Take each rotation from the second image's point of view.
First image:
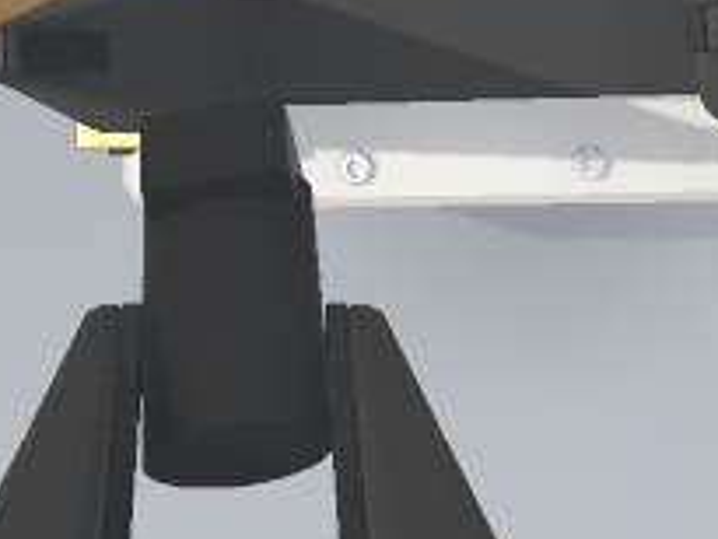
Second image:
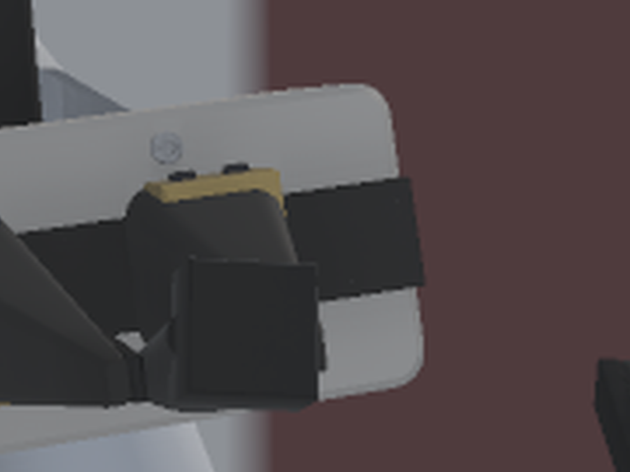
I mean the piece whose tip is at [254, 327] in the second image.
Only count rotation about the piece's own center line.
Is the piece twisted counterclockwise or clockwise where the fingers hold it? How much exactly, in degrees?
Clockwise, 11°
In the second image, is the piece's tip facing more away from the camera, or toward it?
Toward
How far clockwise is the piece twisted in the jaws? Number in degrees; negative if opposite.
+11
